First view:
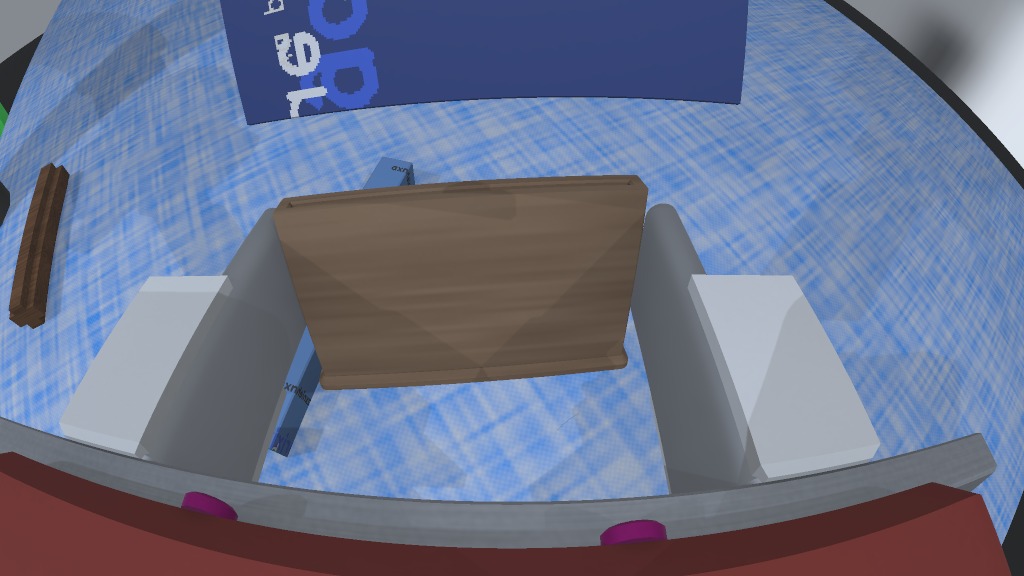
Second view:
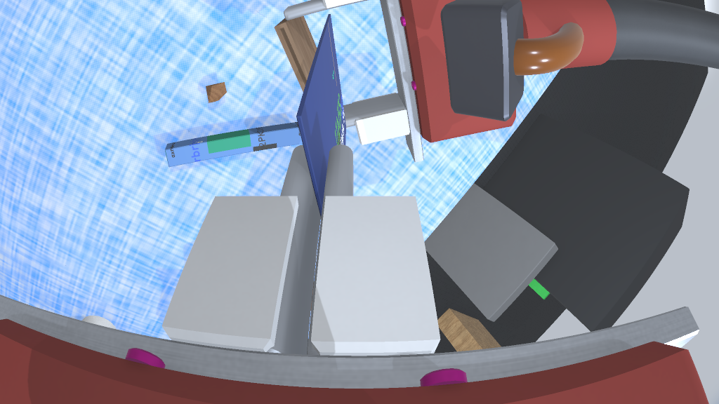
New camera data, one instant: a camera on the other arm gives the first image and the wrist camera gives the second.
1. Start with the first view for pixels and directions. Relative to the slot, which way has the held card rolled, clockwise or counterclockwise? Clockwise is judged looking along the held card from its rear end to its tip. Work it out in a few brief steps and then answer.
Across its tip, its midline runs from [258, 123] to [726, 103]
Matched to the slot, that would run from [235, 139] to [706, 89]
So it's rolled about 13° clockwise
So: Clockwise

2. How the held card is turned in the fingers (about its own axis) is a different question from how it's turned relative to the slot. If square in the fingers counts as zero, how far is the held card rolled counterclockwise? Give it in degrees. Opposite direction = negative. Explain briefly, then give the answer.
Across its tip, its midline runs from [258, 123] to [726, 103]
Square in the fingers, that would run from [270, 116] to [732, 109]
So it's rolled about 6° counterclockwise
So: +6

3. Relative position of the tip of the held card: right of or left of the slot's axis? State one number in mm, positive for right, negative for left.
+1.9

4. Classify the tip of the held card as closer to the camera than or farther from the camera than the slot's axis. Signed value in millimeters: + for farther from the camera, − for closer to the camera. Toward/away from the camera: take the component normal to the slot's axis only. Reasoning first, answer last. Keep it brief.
The first view: tip at [469, 99], slot at [458, 189]
The second view: tip at [337, 73], slot at [303, 78]
Let g be the gap along the axis, d the offset away from the first view's camera, and s the offset to the right in the first view
s ≈ 1.9 mm
In the first view it looks 9.0 mm out along the axis: 0.91 g + 0.41 d - 0.01 s = 9.0
In the second view it looks 13.0 mm across the axis (right is positive): -0.71 d - 0.7 s = 13.0
Solving: g = 19.0 mm, d = -20.2 mm
So: -20.2

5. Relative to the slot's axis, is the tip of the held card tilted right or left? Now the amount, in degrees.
3° right

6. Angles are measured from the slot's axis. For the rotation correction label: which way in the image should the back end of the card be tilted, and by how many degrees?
Right, 3°
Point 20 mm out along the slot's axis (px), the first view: [450, 59]
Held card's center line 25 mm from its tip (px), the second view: [335, 99]
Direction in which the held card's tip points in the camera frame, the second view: [-0.01, -0.69, 0.72]
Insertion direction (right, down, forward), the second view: [0.00, -0.65, 0.76]
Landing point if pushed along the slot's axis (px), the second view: [340, 61]
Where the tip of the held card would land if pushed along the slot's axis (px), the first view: [477, 257]

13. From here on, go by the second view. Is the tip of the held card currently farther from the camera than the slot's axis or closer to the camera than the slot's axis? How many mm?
13.8 mm closer
